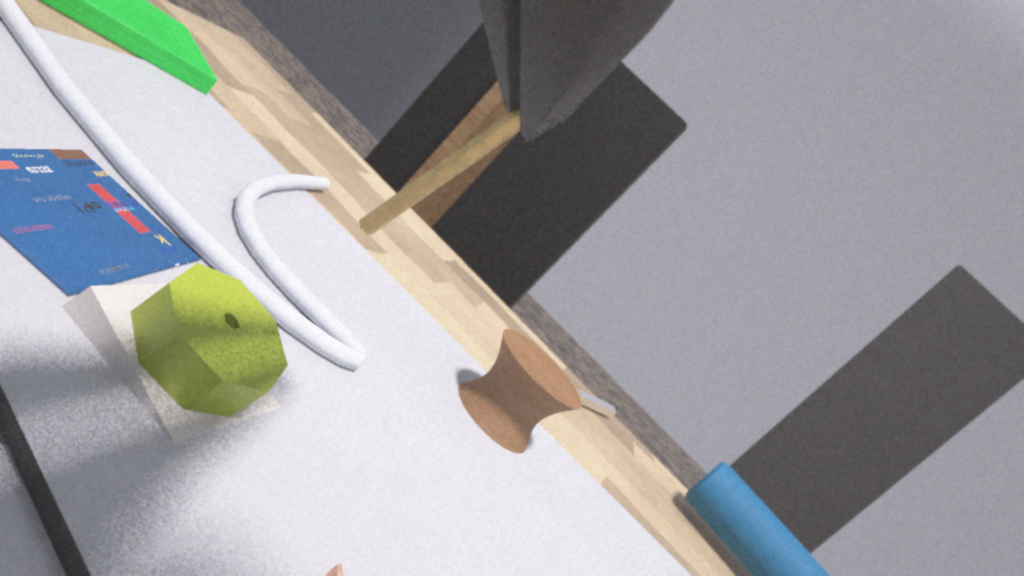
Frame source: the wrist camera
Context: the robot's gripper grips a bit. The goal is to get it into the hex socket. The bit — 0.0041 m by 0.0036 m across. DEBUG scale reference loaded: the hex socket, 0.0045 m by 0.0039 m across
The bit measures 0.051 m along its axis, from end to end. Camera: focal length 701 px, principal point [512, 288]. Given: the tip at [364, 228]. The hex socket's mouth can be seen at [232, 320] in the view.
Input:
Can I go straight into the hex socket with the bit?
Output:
Yes. It's lined up and straight, so guide it straight in.

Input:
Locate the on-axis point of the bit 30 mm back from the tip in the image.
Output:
[478, 147]

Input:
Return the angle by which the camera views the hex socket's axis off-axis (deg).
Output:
57.6°

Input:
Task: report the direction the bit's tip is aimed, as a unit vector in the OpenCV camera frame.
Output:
[-0.82, 0.53, 0.23]

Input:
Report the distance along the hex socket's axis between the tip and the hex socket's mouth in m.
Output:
0.0384 m

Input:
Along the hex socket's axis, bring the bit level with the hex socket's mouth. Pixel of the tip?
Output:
[232, 321]
